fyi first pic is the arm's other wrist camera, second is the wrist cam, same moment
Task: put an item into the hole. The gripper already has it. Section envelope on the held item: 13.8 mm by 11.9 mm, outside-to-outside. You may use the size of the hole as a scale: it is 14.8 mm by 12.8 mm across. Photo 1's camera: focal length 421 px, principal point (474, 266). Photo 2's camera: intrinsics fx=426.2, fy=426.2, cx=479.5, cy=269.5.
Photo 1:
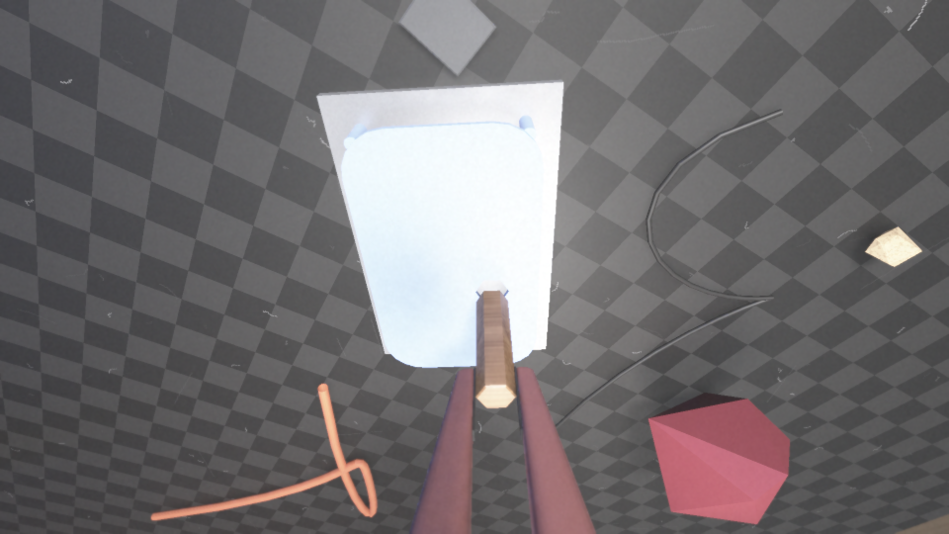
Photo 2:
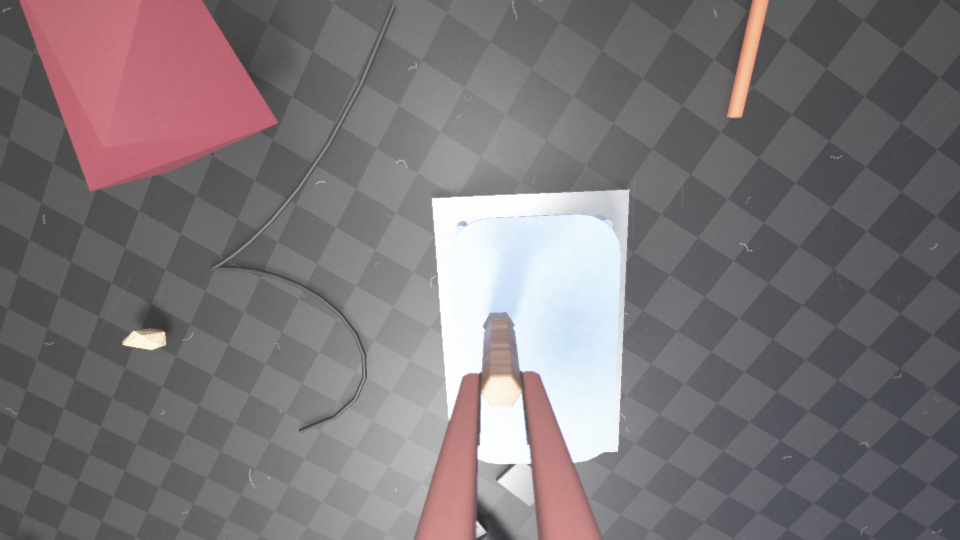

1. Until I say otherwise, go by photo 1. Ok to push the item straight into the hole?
Yes. It's lined up and straight, so guide it straight in.
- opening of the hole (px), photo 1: (492, 291)
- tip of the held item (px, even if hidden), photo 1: (492, 300)
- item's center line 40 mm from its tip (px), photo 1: (495, 375)
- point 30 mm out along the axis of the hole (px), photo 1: (494, 342)
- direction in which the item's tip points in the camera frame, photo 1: [0.01, -0.59, 0.80]
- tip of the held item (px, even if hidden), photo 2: (499, 331)
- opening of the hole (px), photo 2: (498, 325)
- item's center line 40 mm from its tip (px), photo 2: (500, 377)
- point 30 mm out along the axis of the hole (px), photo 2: (499, 356)
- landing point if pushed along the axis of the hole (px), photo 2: (499, 326)
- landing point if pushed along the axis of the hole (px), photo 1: (491, 291)
